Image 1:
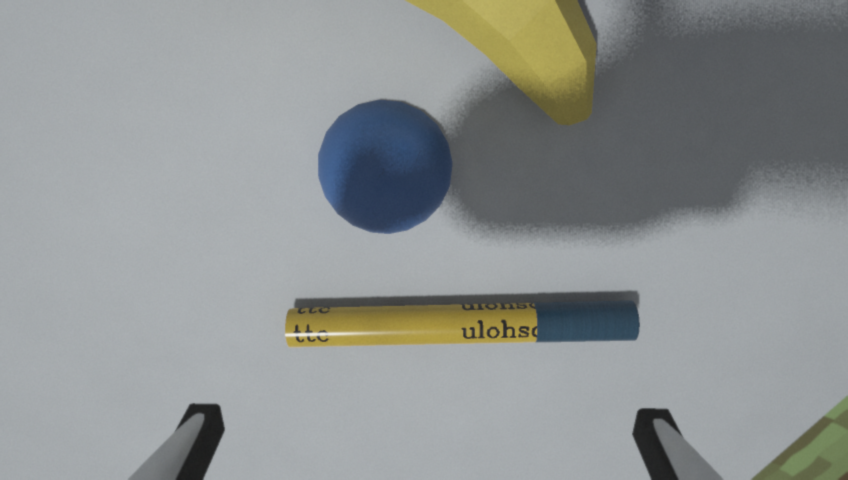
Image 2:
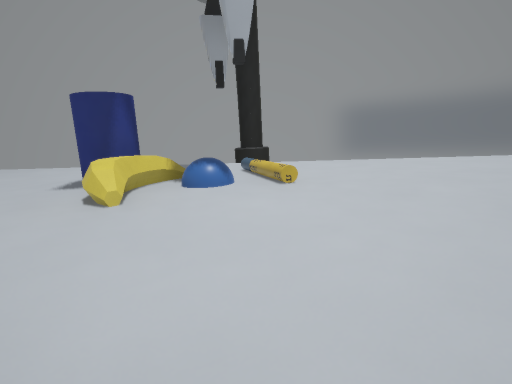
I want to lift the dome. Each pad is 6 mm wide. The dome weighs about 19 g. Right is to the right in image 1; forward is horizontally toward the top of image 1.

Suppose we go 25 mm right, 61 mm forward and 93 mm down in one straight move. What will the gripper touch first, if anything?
Nothing
